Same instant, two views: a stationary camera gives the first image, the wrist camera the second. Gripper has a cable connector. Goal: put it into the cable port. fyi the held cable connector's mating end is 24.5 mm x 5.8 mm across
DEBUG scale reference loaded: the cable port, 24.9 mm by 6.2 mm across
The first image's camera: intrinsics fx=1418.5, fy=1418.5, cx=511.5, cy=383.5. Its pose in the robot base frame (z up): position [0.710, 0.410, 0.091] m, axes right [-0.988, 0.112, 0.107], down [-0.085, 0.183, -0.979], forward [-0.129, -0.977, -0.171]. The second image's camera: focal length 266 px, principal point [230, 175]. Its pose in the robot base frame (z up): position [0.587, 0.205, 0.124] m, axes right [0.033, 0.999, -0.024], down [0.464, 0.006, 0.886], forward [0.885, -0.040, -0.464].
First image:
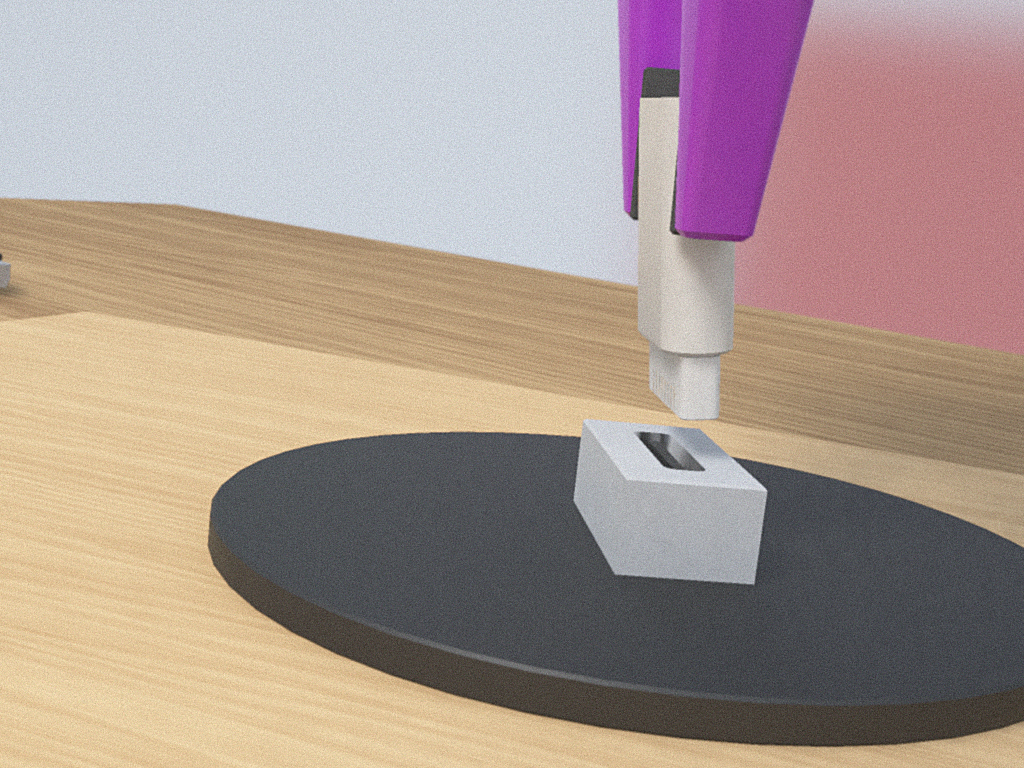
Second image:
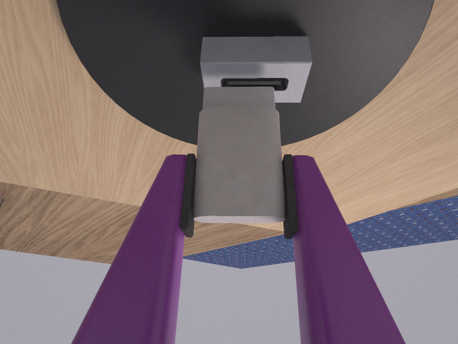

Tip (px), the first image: [682, 403]
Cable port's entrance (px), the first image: [667, 450]
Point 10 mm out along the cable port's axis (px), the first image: [676, 384]
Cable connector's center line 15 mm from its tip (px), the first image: [683, 304]
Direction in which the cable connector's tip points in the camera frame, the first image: [0.01, 0.98, 0.19]
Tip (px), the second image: [238, 91]
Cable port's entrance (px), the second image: [254, 84]
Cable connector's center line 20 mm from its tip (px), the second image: [238, 142]
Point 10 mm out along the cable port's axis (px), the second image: [254, 105]
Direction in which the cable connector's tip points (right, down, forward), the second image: [0.01, -0.93, 0.35]
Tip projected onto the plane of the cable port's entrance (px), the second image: [239, 79]
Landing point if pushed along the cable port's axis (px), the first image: [677, 443]

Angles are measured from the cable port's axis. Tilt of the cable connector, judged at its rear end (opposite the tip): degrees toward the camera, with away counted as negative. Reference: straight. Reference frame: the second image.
-7°

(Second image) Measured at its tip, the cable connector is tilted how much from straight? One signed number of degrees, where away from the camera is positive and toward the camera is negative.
-7°

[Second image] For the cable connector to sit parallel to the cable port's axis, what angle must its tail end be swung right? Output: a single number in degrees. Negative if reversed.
0

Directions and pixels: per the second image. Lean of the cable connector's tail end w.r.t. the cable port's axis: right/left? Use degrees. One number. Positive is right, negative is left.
0

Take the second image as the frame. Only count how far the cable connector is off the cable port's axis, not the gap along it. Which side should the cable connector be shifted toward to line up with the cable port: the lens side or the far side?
the far side
